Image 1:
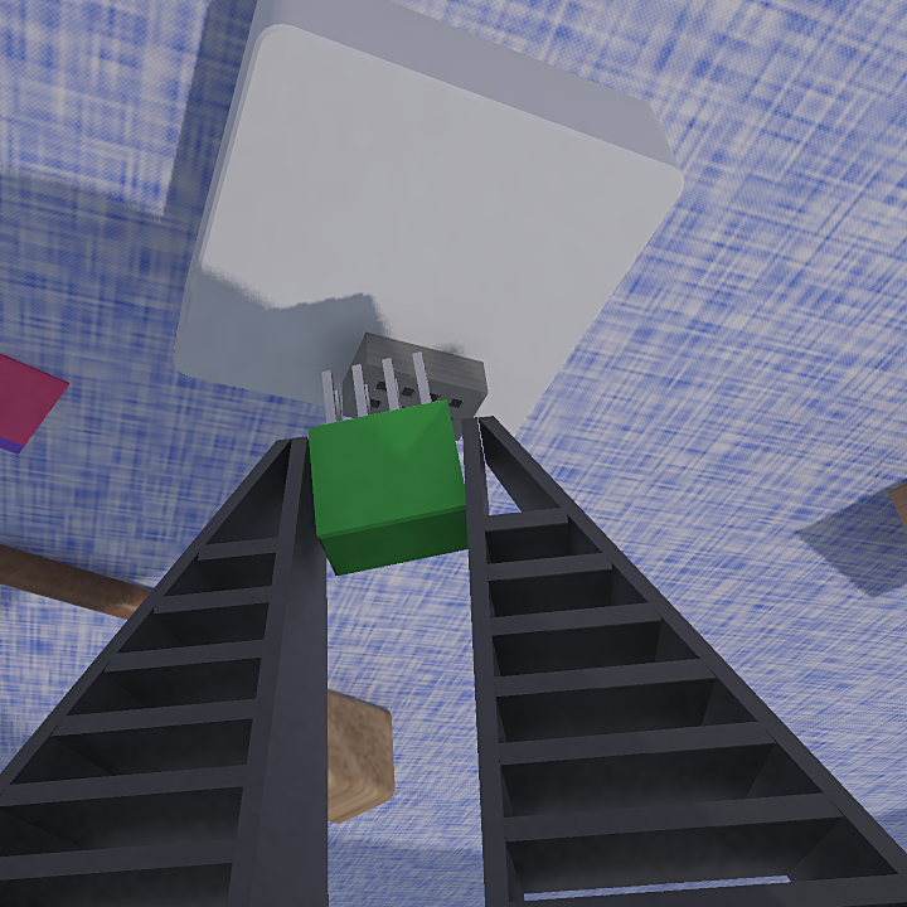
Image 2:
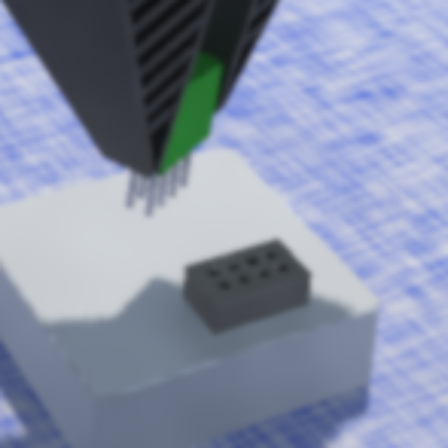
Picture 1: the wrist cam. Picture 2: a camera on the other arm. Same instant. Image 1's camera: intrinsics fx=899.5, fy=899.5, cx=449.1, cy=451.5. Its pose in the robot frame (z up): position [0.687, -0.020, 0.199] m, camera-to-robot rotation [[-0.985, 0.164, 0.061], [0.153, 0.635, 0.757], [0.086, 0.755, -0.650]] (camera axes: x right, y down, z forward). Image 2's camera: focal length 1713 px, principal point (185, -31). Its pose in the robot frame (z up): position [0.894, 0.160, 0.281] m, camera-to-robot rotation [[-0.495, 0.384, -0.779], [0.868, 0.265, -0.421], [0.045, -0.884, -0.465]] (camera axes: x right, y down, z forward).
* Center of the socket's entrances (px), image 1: (415, 404)
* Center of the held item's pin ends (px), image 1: (375, 375)
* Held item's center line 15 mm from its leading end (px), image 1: (390, 478)
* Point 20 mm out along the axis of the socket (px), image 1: (425, 524)
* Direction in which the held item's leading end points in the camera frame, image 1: [-0.16, -0.78, 0.61]
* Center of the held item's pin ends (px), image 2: (157, 196)
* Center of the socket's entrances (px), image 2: (248, 269)
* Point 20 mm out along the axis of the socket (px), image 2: (256, 163)
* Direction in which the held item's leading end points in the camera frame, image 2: [-0.13, 0.89, 0.44]
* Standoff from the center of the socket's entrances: 9.3 mm
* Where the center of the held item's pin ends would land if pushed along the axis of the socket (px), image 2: (154, 244)
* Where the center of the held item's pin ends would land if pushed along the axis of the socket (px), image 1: (372, 321)
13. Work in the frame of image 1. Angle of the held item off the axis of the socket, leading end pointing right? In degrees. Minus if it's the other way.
-4
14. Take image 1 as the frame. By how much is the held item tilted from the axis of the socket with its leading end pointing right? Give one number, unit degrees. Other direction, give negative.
-4
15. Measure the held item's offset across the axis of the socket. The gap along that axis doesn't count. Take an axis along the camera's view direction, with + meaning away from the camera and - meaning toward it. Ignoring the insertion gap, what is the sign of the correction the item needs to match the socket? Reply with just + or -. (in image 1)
+
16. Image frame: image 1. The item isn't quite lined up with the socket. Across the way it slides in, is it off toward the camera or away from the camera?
toward
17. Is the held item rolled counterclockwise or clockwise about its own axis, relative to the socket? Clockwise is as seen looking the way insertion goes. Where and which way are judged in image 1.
Counterclockwise
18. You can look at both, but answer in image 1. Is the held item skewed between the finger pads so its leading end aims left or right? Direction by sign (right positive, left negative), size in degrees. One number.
-7
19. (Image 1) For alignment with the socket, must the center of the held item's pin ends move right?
Yes
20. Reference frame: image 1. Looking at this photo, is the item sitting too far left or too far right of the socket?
It's sitting too far left.
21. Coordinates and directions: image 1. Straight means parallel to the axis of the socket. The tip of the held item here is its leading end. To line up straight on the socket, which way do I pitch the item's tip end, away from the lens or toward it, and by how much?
Away from the lens, 3°
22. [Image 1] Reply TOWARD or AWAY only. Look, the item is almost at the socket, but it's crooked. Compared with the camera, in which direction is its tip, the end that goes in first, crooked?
TOWARD
